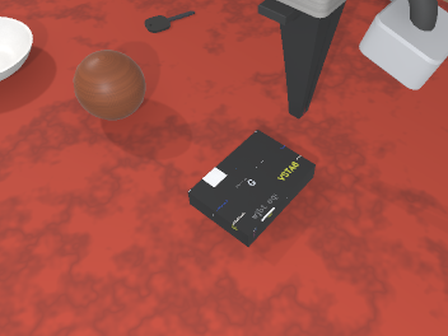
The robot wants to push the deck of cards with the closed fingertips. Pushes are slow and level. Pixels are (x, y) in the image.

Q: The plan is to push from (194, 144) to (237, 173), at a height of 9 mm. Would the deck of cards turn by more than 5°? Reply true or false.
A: false
